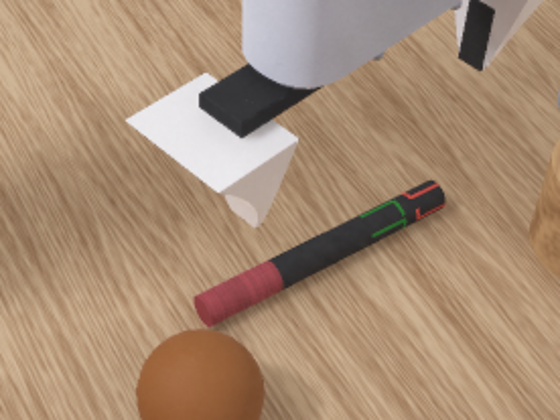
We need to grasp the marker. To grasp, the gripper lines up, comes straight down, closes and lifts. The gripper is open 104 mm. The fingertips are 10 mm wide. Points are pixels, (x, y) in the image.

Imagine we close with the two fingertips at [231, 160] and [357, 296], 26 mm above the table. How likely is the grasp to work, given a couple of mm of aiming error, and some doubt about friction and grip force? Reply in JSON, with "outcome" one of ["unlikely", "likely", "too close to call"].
{"outcome": "unlikely"}
